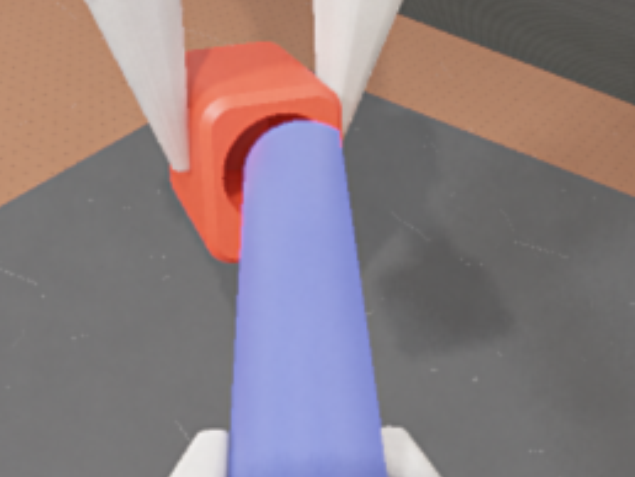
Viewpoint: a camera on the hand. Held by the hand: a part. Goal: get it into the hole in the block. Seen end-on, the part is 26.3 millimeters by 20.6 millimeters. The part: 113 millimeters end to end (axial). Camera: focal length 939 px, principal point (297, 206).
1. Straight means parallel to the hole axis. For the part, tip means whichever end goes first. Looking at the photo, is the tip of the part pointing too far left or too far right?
It's pointing too far right.
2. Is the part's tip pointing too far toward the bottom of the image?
No
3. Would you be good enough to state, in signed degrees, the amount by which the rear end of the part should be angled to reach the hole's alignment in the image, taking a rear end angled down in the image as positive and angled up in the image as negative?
-5°
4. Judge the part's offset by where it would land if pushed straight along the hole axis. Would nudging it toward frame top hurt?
Yes
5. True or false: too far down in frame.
False
